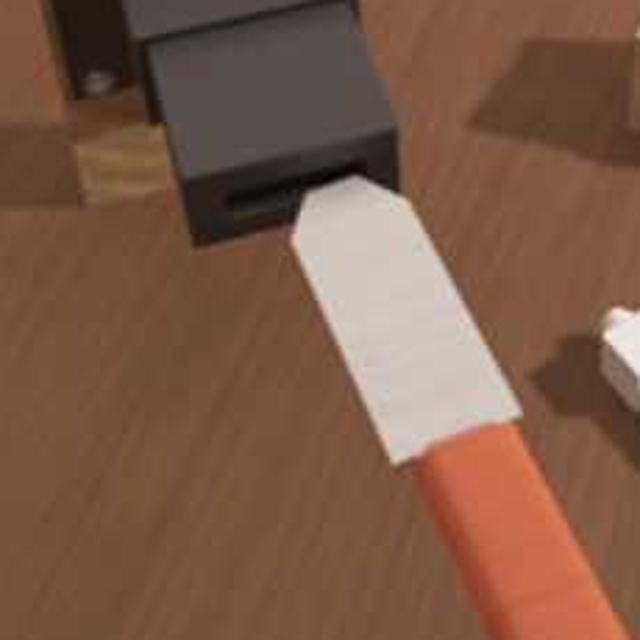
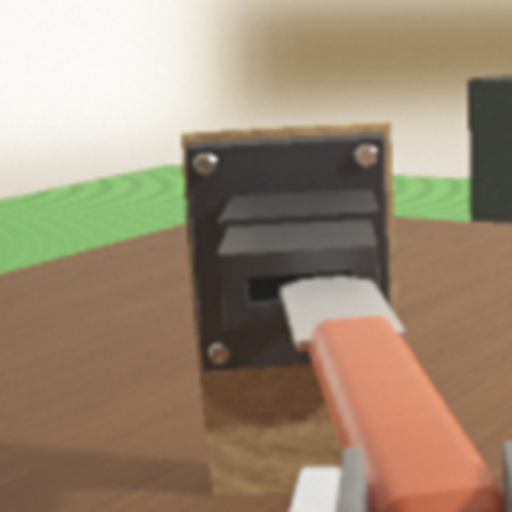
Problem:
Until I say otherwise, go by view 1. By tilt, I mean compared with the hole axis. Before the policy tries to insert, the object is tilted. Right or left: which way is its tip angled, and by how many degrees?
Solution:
Left, 6 degrees
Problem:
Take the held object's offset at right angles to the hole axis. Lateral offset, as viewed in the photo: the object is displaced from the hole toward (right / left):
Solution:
Right
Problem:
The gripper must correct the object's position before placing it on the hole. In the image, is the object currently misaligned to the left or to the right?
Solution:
To the right
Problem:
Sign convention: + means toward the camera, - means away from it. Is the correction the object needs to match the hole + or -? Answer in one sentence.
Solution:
The correction is -.
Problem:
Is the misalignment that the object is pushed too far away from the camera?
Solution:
No
